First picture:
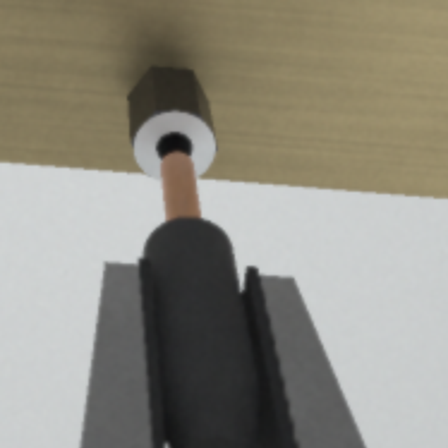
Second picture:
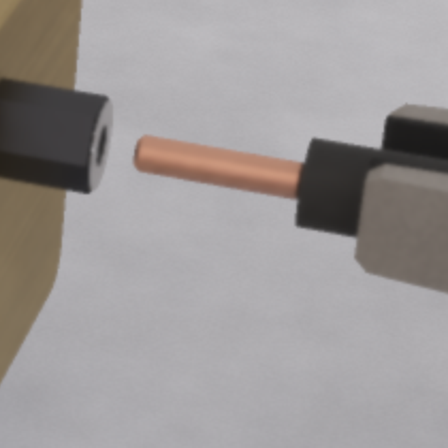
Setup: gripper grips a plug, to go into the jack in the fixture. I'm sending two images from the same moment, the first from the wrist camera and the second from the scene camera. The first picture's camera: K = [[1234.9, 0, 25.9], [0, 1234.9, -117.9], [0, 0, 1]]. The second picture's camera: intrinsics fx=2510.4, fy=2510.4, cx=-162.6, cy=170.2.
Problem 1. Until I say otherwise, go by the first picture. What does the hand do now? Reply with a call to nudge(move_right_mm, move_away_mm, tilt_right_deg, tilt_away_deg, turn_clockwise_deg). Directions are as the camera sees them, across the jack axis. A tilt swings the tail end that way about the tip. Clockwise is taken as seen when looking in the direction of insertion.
nudge(0.0, 0.0, 0, 0, 0)
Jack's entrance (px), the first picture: [174, 147]
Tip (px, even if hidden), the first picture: [176, 164]
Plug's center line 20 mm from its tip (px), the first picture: [189, 267]
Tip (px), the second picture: [136, 152]
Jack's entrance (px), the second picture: [101, 145]
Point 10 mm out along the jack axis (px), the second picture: [193, 162]
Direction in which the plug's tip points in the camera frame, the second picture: [-0.95, -0.18, 0.27]
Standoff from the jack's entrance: 3.9 mm
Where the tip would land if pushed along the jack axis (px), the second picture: [101, 145]
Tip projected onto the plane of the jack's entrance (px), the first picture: [174, 147]
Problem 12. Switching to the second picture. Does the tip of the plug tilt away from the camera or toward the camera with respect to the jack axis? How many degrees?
0.1 degrees toward
